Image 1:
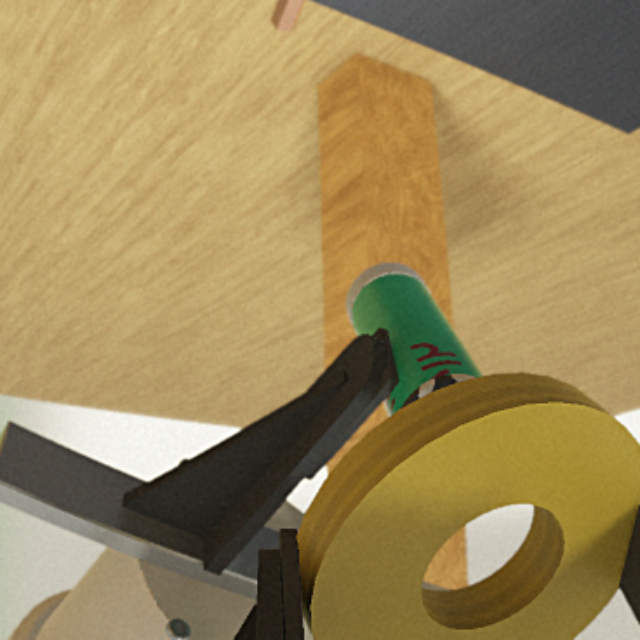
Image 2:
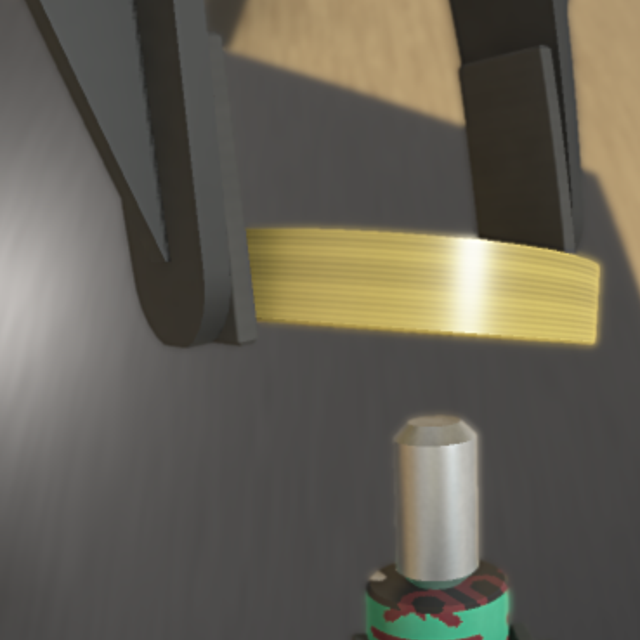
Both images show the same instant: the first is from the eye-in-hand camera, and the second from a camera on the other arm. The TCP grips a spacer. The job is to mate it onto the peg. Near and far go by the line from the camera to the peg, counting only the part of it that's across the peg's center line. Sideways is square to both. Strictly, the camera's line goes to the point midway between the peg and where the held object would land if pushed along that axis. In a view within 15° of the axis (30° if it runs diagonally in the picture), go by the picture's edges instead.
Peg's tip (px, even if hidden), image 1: [484, 491]
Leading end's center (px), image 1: [467, 532]
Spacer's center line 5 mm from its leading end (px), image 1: [483, 554]
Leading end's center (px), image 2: [382, 331]
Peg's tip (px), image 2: [434, 420]
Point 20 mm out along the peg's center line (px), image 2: [426, 249]
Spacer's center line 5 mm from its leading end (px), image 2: [386, 286]
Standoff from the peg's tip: 11 mm
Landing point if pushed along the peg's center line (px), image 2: [387, 428]
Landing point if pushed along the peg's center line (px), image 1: [446, 486]

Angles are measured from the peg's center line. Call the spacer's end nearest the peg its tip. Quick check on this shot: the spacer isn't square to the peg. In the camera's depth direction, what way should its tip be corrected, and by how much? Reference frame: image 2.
Away from the camera, 7°

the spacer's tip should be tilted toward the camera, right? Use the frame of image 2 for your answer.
no

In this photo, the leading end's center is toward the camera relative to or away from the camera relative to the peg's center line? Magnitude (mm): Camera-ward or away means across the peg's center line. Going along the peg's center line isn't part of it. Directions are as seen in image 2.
3 mm toward

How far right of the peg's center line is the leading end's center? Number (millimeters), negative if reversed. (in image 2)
-5
